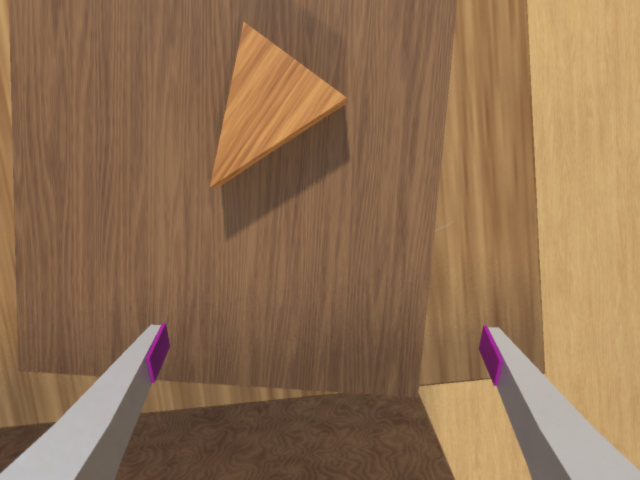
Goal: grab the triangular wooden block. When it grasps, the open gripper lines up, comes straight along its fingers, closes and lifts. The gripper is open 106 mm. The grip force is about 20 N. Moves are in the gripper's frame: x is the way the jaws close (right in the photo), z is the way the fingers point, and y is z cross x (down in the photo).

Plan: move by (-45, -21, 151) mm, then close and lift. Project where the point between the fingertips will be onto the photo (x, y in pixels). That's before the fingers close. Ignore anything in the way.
(249, 143)

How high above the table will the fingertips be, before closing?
19 mm

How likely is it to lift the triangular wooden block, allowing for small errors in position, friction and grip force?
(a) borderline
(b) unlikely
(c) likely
c

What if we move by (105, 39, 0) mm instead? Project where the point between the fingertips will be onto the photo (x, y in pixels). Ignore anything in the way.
(604, 420)

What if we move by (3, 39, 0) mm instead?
(331, 417)

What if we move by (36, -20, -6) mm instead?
(440, 298)

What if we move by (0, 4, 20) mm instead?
(324, 309)
